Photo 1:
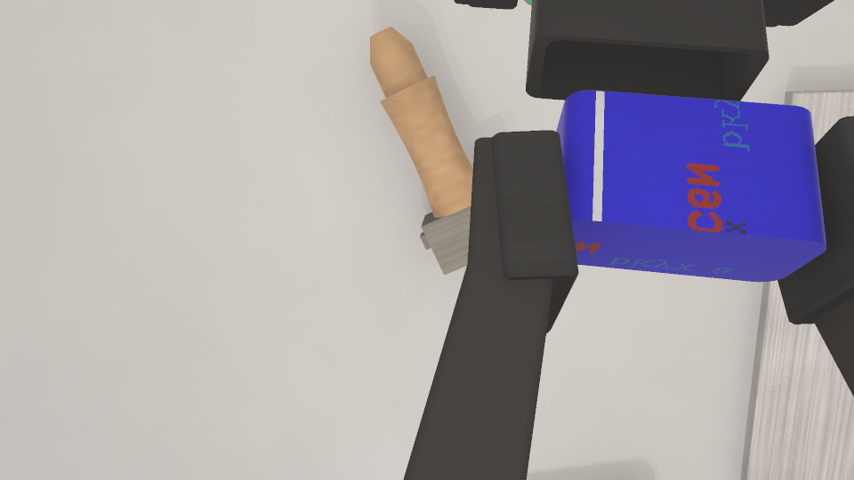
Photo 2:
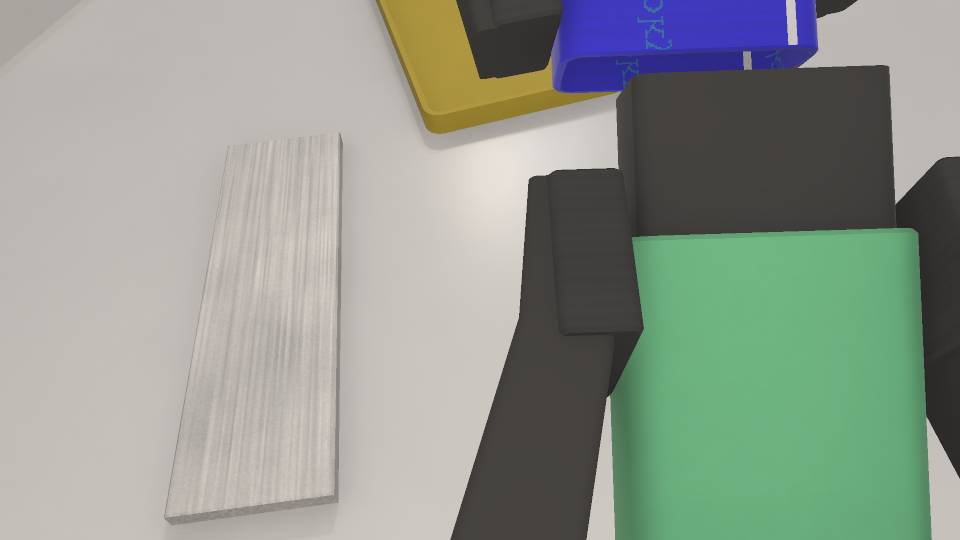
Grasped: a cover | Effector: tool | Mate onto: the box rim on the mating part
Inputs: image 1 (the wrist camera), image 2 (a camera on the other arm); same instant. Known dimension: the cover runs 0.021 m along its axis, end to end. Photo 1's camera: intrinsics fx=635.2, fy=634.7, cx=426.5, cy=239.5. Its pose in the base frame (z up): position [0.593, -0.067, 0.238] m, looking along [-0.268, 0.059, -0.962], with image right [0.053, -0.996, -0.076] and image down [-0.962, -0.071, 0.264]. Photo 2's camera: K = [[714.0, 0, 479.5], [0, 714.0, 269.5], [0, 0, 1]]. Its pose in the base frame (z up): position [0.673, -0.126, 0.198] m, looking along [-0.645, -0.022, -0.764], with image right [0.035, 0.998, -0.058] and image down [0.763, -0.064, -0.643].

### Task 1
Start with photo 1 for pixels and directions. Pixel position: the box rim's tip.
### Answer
(639, 75)
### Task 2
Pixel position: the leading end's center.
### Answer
(673, 128)
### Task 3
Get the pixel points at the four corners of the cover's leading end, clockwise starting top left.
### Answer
(568, 86), (821, 106), (765, 164), (551, 146)
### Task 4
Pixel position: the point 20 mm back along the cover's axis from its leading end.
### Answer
(676, 247)
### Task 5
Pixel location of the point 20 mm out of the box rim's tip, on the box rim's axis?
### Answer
(640, 194)
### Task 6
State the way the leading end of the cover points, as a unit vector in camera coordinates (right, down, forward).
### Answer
[0.12, -0.93, 0.36]
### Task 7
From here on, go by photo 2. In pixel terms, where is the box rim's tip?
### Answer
(744, 85)
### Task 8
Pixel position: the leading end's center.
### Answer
(677, 72)
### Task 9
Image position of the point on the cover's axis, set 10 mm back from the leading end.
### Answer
(674, 4)
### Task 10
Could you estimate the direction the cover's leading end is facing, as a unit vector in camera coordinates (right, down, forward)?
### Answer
[0.03, 1.00, -0.06]
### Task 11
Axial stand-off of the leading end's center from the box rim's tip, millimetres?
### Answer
4 mm
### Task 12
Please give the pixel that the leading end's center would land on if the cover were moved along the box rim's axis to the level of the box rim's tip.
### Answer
(678, 100)
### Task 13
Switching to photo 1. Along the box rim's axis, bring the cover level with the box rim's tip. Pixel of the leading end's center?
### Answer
(672, 106)
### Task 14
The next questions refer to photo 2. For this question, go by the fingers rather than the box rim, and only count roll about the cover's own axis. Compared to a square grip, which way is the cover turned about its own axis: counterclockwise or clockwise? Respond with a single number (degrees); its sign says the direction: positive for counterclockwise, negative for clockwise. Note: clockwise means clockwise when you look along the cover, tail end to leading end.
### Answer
0
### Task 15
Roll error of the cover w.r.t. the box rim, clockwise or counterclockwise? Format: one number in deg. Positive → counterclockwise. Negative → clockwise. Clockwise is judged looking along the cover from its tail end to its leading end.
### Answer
0
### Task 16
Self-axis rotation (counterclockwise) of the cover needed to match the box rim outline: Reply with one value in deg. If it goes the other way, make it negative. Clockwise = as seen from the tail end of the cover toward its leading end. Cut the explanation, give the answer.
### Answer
0
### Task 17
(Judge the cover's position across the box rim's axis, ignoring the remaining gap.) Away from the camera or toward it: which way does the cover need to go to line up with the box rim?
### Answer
toward
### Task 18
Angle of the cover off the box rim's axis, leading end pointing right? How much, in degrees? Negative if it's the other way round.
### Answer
1
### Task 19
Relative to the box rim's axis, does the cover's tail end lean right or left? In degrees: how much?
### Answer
left, 1 degree
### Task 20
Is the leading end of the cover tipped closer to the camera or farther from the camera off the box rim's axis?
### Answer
closer
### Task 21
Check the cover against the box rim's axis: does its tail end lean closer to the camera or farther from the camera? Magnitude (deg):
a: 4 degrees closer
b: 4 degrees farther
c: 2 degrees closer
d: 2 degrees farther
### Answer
d
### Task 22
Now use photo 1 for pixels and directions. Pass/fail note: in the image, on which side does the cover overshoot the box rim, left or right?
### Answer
Right
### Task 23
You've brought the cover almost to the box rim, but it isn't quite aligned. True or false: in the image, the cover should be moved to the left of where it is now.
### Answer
True
